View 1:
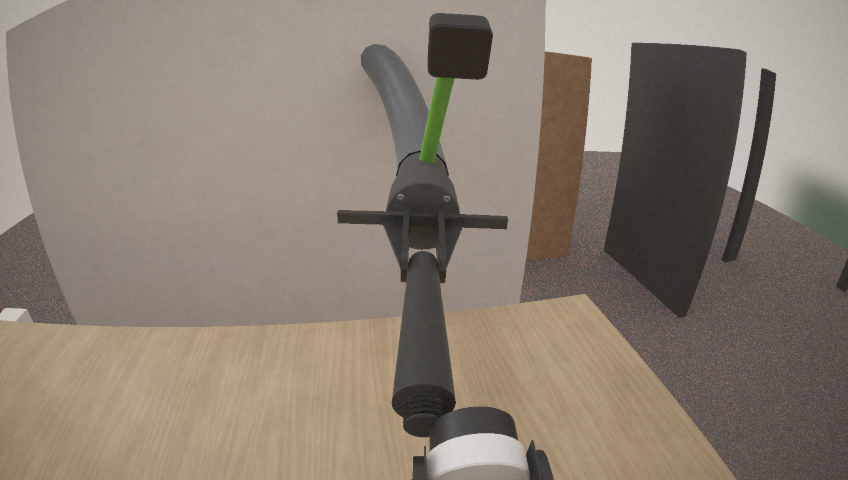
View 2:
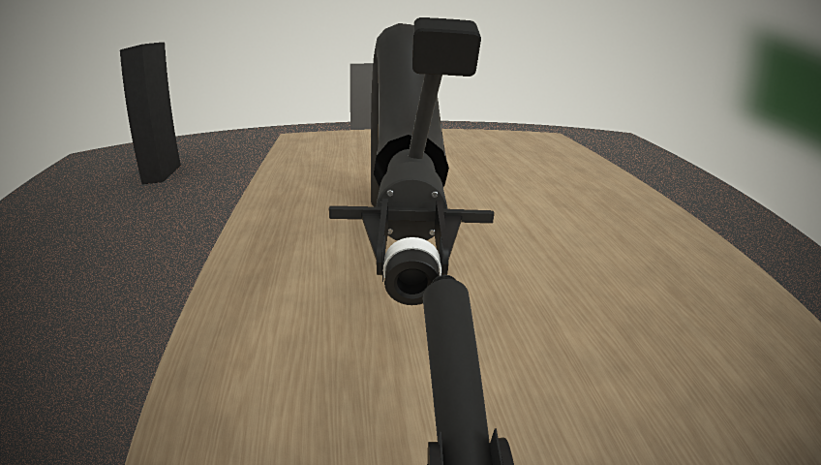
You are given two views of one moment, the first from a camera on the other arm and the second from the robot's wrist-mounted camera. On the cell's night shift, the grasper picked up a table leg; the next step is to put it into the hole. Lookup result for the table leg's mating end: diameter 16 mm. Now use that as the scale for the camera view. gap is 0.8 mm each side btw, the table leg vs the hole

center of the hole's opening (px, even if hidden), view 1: (472, 430)
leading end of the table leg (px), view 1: (423, 427)
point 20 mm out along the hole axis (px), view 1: (467, 390)
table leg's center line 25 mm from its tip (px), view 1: (423, 378)
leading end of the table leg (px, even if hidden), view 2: (444, 285)
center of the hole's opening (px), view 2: (412, 284)
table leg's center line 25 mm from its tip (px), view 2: (448, 314)
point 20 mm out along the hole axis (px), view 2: (412, 306)
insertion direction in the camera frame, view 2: [0.00, -0.46, 0.89]
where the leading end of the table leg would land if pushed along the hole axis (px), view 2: (444, 283)
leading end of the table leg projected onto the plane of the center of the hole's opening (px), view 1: (423, 430)
